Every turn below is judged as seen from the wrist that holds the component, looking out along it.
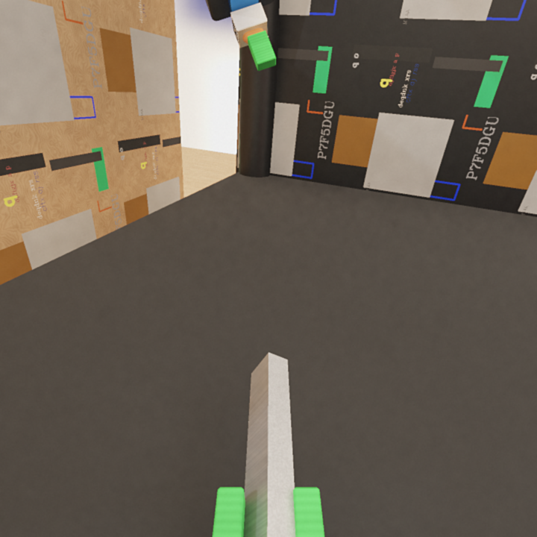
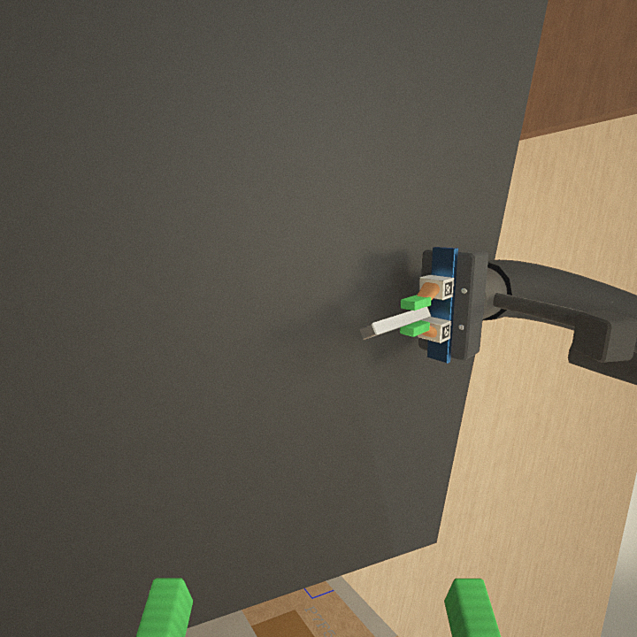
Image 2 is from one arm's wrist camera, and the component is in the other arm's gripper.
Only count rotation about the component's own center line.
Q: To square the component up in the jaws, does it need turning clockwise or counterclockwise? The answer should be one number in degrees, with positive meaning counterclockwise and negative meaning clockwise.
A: 29
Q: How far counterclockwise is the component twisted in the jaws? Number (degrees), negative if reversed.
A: -29
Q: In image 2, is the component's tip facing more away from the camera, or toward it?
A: toward
